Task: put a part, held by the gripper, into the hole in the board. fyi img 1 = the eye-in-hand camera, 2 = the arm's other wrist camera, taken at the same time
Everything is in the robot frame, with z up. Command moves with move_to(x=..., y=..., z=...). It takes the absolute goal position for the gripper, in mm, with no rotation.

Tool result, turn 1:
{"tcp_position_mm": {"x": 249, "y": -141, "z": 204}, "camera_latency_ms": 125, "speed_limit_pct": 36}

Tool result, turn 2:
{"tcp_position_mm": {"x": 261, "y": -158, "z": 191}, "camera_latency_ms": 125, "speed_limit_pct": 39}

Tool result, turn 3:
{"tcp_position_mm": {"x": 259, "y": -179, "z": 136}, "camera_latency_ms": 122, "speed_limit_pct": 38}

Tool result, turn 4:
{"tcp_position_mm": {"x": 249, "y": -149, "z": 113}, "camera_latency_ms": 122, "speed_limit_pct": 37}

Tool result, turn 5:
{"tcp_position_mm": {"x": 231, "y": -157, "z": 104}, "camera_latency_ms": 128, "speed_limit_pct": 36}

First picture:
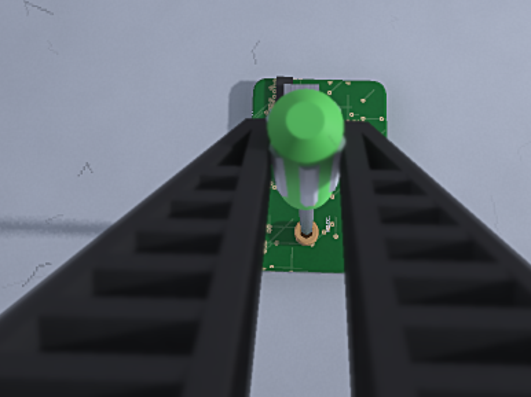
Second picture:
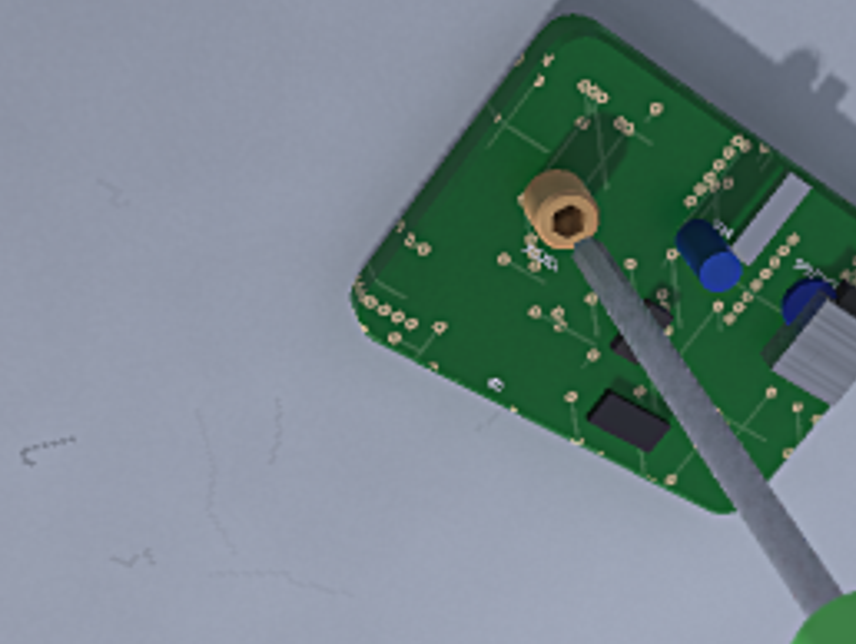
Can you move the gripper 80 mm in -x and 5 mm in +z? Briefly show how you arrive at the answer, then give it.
Now at {"x": 231, "y": -157, "z": 104}
Move by {"x": -80, "y": 0, "z": 5}
x: 231 - 80 = 151
y: -157 + 0 = -157
z: 104 + 5 = 109
=> move_to(x=151, y=-157, z=109)
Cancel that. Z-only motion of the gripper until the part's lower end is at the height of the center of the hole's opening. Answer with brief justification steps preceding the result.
Now at {"x": 231, "y": -157, "z": 104}
Move by {"x": 0, "y": 0, "z": -6}
x: 231 + 0 = 231
y: -157 + 0 = -157
z: 104 - 6 = 98
=> move_to(x=231, y=-157, z=98)
